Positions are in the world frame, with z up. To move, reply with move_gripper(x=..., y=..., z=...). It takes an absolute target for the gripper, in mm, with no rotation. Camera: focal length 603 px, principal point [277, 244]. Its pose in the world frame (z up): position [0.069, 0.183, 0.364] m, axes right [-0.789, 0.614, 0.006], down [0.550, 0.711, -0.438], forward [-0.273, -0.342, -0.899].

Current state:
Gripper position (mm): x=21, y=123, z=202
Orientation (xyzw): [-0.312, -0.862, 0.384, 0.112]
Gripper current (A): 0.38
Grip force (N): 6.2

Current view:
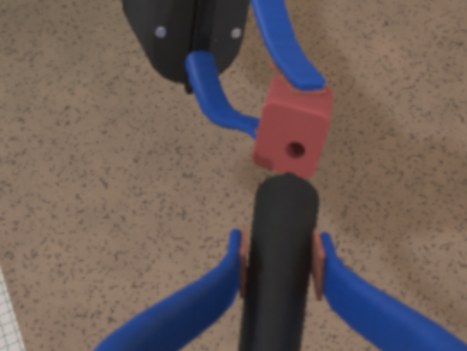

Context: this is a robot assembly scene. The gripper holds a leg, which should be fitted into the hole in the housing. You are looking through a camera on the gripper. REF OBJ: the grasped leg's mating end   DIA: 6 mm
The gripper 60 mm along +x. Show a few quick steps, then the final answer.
Now at x=21, y=123, z=202
Move by x=60, y=0, z=0
x: 21 + 60 = 81
y: 123 + 0 = 123
z: 202 + 0 = 202
So: move_gripper(x=81, y=123, z=202)

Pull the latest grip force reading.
6.2 N

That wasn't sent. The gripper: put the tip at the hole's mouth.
move_gripper(x=12, y=115, z=201)
